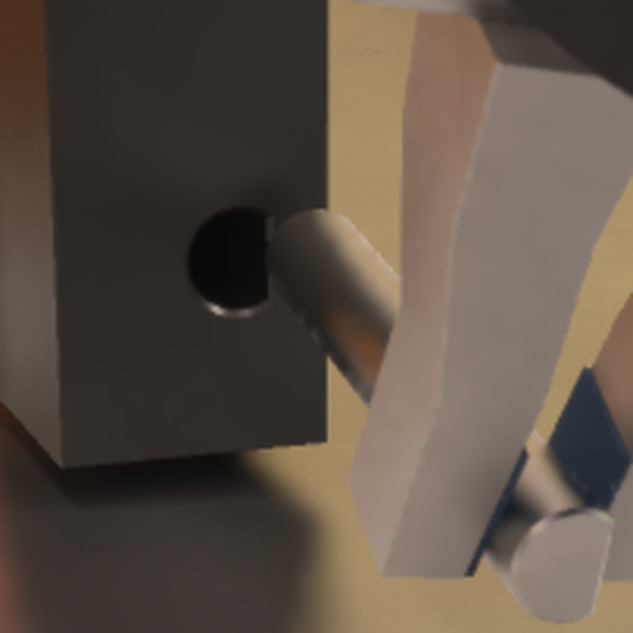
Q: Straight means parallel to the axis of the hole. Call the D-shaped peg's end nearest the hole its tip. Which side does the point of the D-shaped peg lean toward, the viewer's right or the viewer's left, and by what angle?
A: The viewer's right, 5°

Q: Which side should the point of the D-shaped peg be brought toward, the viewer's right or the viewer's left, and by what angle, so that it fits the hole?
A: The viewer's left, 5°

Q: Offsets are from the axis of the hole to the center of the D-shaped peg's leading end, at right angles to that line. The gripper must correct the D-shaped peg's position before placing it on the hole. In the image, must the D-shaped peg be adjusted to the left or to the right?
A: To the left

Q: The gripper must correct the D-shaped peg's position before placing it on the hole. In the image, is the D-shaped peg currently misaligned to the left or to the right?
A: To the right

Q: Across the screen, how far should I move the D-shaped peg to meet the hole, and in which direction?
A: 7 mm to the left

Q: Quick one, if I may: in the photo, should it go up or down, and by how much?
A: Down, 2 mm

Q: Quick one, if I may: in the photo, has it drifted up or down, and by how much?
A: Up, 2 mm

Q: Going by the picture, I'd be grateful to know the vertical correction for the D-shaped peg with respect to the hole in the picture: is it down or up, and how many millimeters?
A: Down, 2 mm

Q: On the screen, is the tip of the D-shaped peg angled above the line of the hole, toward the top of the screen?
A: Yes

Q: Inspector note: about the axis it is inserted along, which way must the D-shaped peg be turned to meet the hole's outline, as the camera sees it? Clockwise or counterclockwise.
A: counterclockwise

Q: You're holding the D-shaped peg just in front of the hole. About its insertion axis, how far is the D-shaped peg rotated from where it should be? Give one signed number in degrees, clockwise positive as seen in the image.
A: +8°
